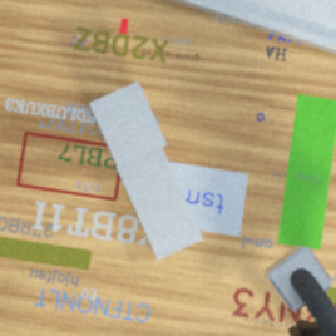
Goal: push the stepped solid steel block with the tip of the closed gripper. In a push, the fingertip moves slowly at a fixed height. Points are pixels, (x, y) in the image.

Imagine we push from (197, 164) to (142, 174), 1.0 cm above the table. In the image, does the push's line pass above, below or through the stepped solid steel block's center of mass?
Below it

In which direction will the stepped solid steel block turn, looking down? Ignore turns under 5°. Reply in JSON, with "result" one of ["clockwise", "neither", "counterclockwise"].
{"result": "clockwise"}
